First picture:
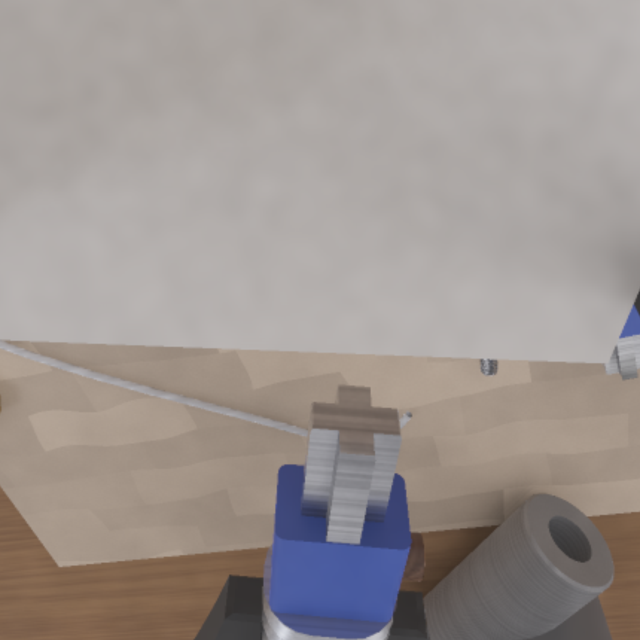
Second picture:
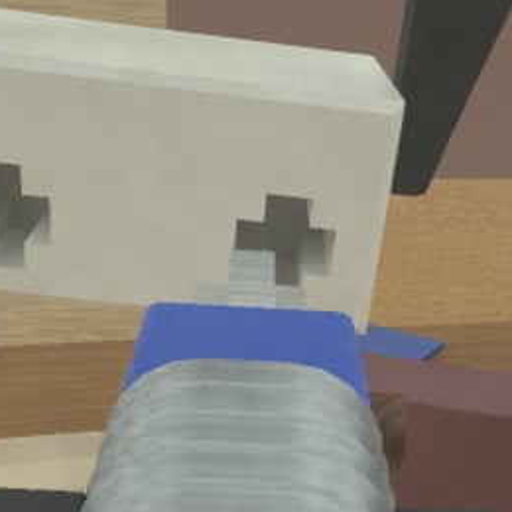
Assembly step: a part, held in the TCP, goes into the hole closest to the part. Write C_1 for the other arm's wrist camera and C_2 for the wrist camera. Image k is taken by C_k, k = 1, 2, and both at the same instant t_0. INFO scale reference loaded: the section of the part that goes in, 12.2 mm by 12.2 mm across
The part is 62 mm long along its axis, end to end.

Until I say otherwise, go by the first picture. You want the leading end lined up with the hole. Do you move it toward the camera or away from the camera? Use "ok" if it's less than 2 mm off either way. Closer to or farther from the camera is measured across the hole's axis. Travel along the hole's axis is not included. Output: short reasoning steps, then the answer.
The first picture: leading end at (355, 418), hole at (420, 240)
The second picture: leading end at (250, 303), hole at (284, 248)
Let g be the gap along the axis, d the offset away from the first picture's camera, and s the offset to the right in the first picture
s ≈ -3.9 mm
In the first picture it looks 25.4 mm out along the axis: 0.82 g - 0.58 d - 0.02 s = 25.4
In the second picture it looks 5.7 mm out along the axis: 0.27 g + 0.96 d - 0.07 s = 5.7
Solving: g = 29.1 mm, d = -2.5 mm
So: Away

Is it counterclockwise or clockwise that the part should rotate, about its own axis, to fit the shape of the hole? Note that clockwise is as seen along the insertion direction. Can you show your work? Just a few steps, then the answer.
Across its leading end, its midline runs from (313, 414) to (398, 421)
Matched to the hole, that would run from (313, 416) to (398, 420)
So it's rolled about 3° counterclockwise
So: Clockwise

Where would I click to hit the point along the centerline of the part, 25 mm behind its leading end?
(338, 525)

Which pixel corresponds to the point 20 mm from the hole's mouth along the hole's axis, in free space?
(396, 363)

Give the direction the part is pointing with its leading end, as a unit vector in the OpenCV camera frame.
[0.03, -0.83, -0.56]

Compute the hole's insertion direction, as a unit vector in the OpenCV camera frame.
[0.03, -0.83, -0.56]

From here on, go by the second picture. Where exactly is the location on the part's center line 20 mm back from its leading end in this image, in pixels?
(247, 372)

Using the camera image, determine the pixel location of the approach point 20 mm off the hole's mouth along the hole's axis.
(286, 295)

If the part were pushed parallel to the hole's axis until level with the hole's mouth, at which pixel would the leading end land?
(253, 233)

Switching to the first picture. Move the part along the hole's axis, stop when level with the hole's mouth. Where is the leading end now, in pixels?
(383, 247)
